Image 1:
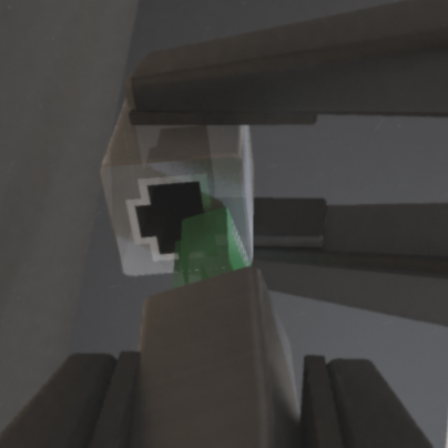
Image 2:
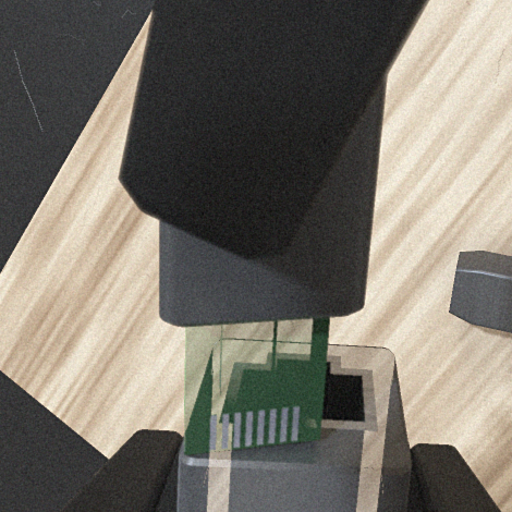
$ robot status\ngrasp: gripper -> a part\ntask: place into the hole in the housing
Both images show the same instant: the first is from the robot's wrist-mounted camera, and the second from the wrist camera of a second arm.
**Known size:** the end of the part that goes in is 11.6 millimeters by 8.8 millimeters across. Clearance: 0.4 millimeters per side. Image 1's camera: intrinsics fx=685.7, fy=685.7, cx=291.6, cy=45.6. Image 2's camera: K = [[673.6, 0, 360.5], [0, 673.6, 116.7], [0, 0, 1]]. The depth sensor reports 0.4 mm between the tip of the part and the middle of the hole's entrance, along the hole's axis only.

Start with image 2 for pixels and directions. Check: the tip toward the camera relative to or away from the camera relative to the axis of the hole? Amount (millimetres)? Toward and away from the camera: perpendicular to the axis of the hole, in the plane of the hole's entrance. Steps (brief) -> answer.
Image 2: tip at (250, 422), hole at (301, 394)
Image 1: tip at (217, 242), hole at (179, 218)
Let g be the gap along the axis, d the offset away from image 2's camera, and s the offset to the right in image 2
s ≈ -4.6 mm
In image 2 it looks -2.6 mm out along the axis: 0.82 g + 0.58 d + 0.02 s = -2.6
In image 1 it looks 6.0 mm across the axis (right is positive): -0.95 d - 0.3 s = 6.0
Solving: g = 0.4 mm, d = -4.9 mm
=> toward, 4.9 mm
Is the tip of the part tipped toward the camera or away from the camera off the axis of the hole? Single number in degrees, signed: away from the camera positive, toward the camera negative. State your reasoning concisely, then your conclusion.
If it were straight, the part would be seen about 53° from end-on
It's seen about 49° from end-on
Its back end leans 53 - 49 = 4° toward the camera, so its tip points away from the camera
=> 4
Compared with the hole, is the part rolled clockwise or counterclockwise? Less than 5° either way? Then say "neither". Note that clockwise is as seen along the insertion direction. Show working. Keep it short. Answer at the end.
Across its tip, its midline runs from (184, 429) to (313, 415)
Matched to the hole, that would run from (185, 419) to (314, 425)
So it's rolled about 12° counterclockwise
=> counterclockwise
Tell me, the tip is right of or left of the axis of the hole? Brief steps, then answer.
Tip at (250, 422), hole at (301, 394)
Gap along the axis ≈ 0.4 mm
Pushed straight in, it lands at (250, 426)
Its miss has a component of 49.0 px left
Scale that way ≈ 10.62 px/mm
Offset = 49.0 / 10.62 = 4.6 mm
=> left
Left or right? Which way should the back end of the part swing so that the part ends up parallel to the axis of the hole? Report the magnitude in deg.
0°
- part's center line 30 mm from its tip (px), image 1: (221, 432)
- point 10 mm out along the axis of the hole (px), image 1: (170, 267)
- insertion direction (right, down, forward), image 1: [-0.05, -0.41, 0.91]
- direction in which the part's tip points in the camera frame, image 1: [-0.11, -0.41, 0.91]
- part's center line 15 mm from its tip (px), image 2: (257, 275)
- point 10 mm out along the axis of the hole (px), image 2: (308, 301)
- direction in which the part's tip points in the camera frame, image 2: [-0.09, 0.96, 0.28]
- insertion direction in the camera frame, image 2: [-0.09, 0.97, 0.22]
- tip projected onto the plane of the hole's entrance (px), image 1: (217, 240)
